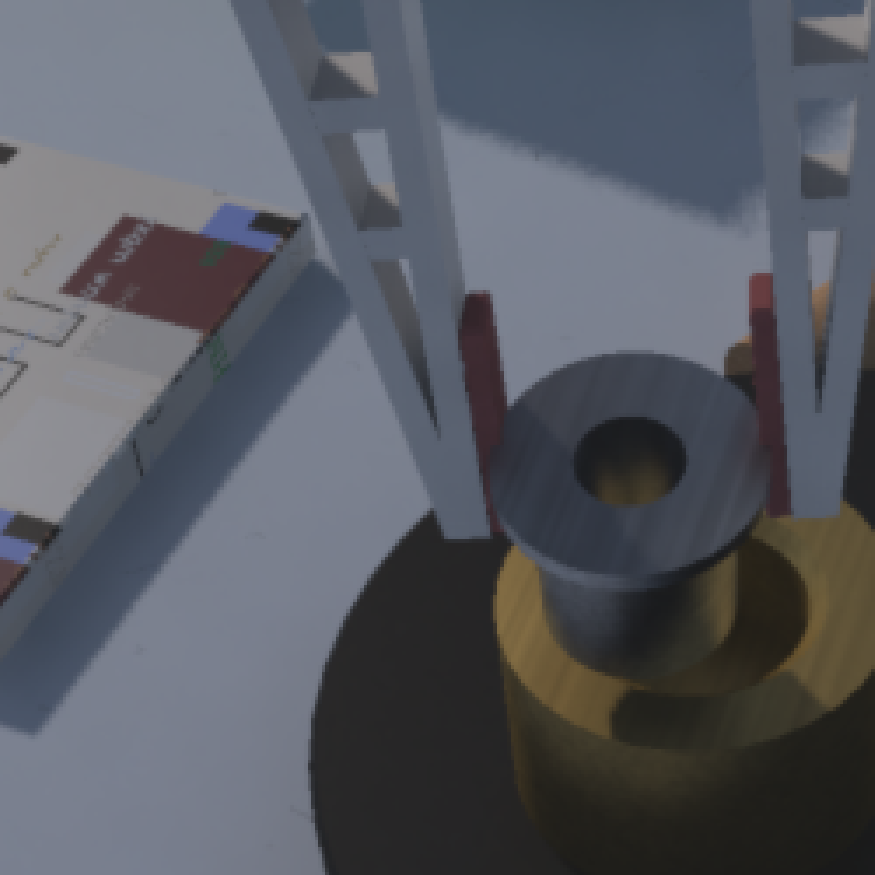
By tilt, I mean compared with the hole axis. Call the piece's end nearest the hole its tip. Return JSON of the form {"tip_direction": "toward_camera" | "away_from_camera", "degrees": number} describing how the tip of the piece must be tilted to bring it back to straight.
{"tip_direction": "toward_camera", "degrees": 8}
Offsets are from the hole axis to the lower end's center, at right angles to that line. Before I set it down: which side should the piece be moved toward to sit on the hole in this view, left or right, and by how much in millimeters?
Right, 5.1 millimeters
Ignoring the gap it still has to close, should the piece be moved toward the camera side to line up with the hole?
No
